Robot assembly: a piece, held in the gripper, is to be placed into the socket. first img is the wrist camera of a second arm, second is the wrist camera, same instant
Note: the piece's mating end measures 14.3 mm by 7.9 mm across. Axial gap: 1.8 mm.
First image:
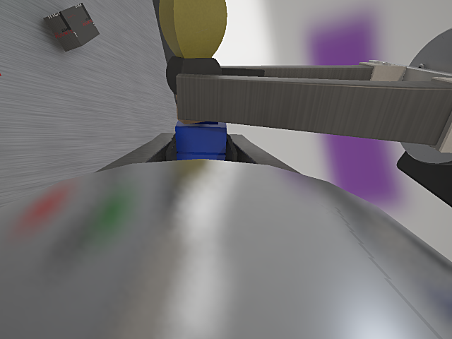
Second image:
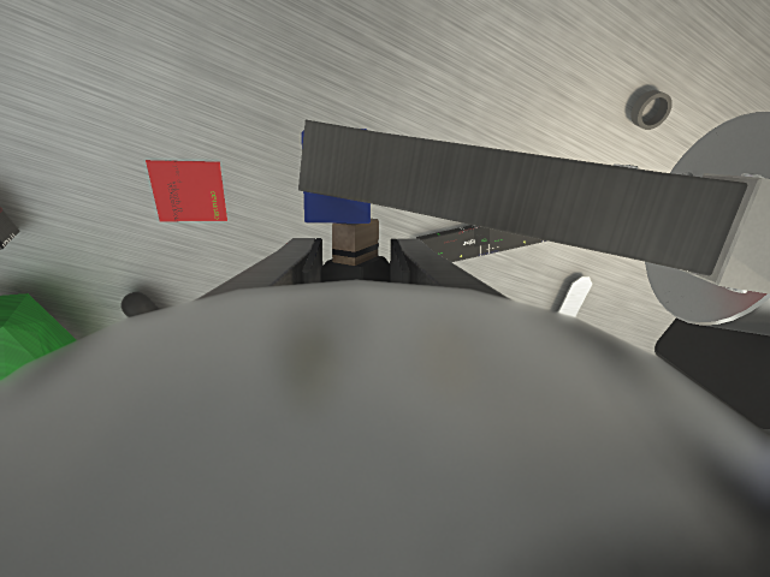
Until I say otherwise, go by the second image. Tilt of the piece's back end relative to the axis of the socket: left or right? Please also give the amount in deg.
0 degrees
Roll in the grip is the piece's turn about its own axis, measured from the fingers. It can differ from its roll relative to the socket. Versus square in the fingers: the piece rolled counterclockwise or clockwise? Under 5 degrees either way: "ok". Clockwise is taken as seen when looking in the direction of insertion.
counterclockwise
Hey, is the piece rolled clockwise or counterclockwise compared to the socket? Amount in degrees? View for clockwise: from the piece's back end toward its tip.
counterclockwise, 31 degrees
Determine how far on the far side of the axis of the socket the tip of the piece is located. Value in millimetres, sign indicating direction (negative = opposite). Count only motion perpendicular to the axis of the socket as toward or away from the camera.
3.2
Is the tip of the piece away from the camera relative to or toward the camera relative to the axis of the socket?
away
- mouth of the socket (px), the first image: (202,121)
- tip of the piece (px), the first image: (194,120)
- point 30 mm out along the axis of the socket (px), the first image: (202,54)
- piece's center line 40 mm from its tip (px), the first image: (193,22)
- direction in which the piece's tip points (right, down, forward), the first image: [-0.04, 0.88, 0.46]
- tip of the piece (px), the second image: (356,220)
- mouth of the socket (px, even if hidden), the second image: (339,216)
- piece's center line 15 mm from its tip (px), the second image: (356,268)
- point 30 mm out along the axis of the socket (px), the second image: (340,312)
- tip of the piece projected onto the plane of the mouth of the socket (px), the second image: (356,214)
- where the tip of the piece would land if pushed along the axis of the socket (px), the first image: (194,124)
